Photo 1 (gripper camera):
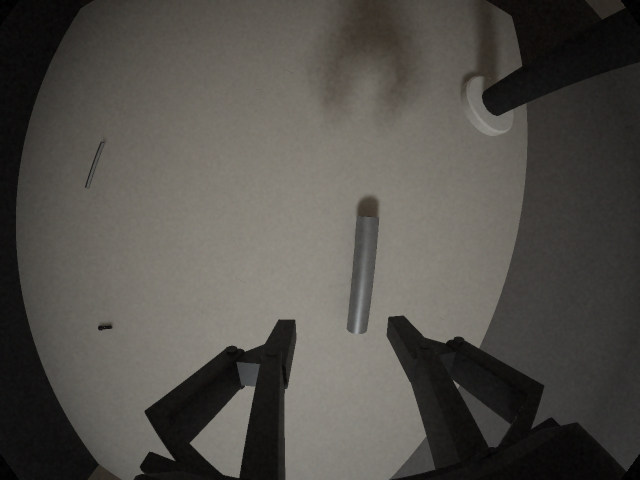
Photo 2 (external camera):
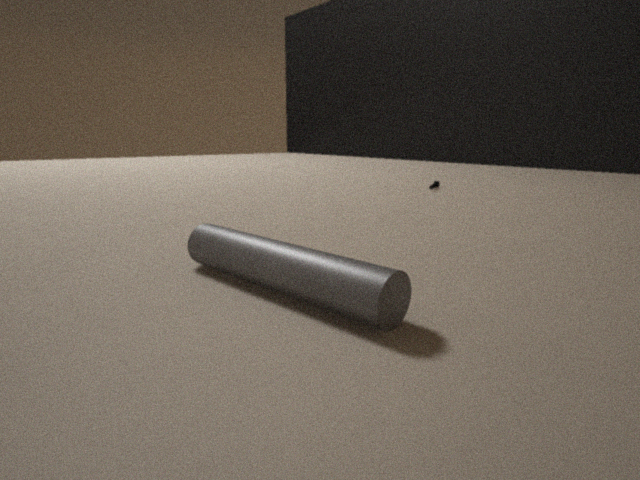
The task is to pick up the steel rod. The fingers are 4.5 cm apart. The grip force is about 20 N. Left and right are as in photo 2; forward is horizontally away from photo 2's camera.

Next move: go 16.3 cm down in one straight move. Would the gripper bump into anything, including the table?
Yes.
